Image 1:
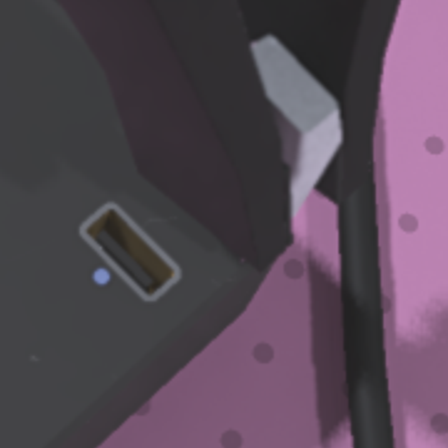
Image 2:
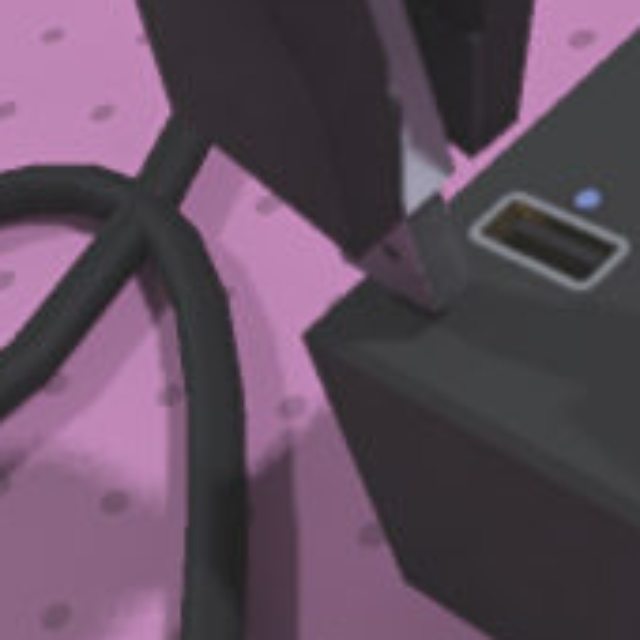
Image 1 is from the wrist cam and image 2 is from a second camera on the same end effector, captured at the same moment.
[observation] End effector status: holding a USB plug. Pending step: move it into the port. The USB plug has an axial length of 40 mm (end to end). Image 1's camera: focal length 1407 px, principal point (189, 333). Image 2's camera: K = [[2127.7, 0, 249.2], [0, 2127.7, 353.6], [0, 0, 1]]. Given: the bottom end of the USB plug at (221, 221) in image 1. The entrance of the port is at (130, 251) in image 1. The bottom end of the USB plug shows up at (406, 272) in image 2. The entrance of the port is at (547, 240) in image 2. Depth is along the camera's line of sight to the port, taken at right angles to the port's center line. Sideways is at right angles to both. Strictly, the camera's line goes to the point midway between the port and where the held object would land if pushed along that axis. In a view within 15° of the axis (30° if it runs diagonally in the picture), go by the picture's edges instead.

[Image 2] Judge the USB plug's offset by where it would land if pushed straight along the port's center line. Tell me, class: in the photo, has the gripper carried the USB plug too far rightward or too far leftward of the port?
It has carried it too far leftward.
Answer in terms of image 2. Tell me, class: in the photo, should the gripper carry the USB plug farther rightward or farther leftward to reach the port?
It should carry it farther rightward.
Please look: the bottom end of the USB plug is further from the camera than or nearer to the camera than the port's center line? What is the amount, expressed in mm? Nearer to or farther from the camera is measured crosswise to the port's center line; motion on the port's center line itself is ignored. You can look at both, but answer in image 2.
nearer, 1.6 mm
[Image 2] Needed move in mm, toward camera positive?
-1.6 mm
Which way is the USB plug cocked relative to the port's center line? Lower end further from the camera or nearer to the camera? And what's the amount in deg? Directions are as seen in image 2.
0°
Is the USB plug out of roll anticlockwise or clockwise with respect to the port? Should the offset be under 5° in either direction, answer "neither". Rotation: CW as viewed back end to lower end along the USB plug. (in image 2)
neither
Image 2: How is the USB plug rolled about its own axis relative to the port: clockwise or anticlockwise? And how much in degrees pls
clockwise, 2°
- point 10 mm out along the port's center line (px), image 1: (138, 225)
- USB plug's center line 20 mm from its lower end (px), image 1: (250, 161)
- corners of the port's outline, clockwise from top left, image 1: (83, 230), (111, 207), (176, 273), (149, 297)
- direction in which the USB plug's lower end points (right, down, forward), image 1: [-0.15, 0.28, 0.95]
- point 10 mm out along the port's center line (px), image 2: (523, 154)
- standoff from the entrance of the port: 3.1 mm
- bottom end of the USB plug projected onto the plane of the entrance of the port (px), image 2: (415, 296)
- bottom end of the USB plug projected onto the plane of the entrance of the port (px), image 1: (217, 229)
